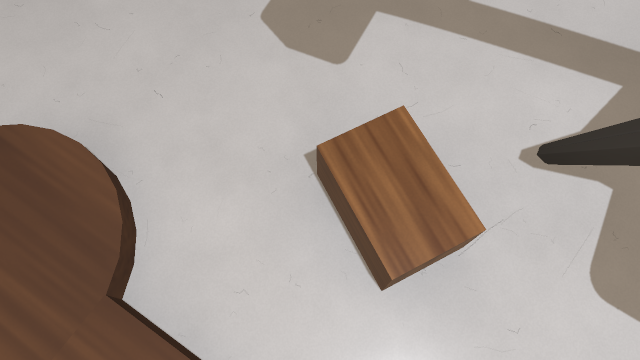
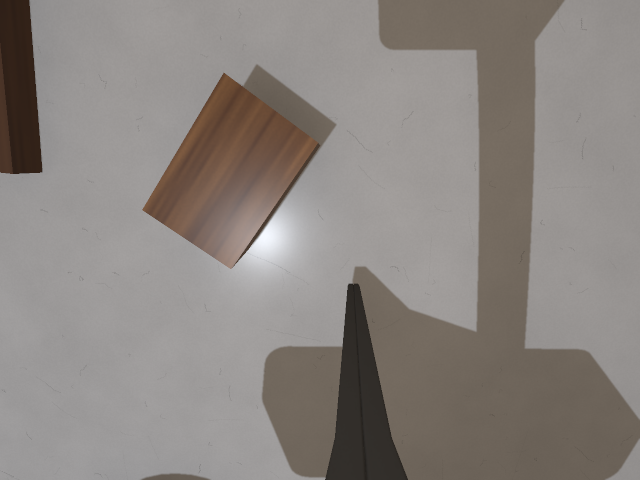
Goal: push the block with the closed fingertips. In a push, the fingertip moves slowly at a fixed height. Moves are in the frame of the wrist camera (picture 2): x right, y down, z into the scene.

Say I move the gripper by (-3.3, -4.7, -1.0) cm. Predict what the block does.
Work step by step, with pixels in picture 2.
The push goes from (352, 287) to (266, 167).
In picture 2, it goes mostly up.
The center of mass is at (238, 175).
The push's line passes right of the center of mass.
Pushing up, right of the center of mass, turns it counterclockwise.
Answer: It slides, and turns counterclockwise by about 20° (seen from above).
